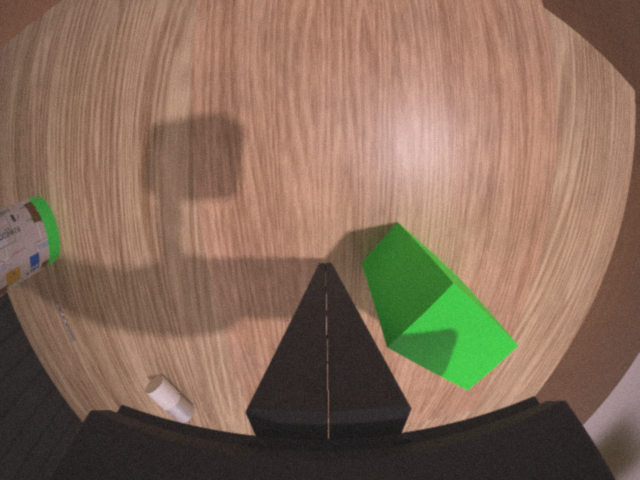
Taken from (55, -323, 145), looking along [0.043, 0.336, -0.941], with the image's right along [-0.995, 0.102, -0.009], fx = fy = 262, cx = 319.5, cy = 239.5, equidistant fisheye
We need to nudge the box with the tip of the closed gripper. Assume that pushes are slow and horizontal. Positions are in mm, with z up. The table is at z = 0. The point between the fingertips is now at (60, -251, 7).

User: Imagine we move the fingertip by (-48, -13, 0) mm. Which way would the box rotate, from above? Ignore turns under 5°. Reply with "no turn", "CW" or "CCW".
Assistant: CW
